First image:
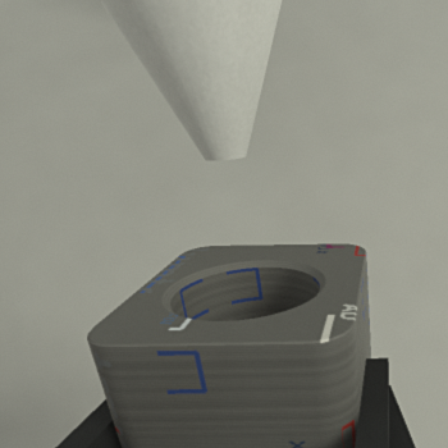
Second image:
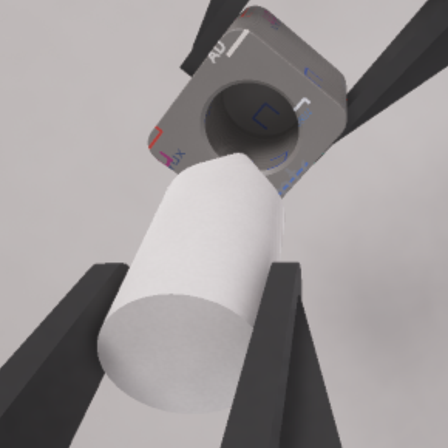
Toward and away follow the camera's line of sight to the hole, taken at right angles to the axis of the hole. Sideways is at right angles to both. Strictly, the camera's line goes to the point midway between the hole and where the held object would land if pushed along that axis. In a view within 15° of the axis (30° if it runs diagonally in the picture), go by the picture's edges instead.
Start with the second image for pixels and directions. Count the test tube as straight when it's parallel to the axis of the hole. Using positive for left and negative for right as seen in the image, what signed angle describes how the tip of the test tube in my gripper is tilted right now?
2°
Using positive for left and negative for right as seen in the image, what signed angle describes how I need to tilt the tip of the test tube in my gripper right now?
-2°
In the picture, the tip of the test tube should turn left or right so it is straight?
right
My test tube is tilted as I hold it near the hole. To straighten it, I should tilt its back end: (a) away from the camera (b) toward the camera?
b
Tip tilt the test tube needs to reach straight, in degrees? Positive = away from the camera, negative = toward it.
+2°
